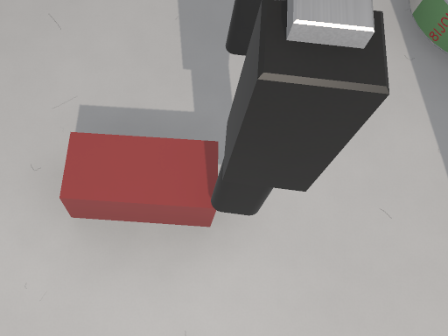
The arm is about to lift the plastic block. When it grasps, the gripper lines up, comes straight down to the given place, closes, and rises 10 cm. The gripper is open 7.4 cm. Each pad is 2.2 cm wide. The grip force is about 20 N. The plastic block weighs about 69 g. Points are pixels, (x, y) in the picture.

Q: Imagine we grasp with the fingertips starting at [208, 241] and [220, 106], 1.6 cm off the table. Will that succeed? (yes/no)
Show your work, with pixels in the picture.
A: Way in: clear.
The fingers overlap it by 1.5 cm from their tips.
Width at the pads: 3.4 cm
Once gripped, the pads press on it about 5° from head-on.
Weight: about 69 g
Center of mass: [142, 180], 3.3 cm horizontally from the middle of where it's gripped
The pads can hold that.
Answer: yes
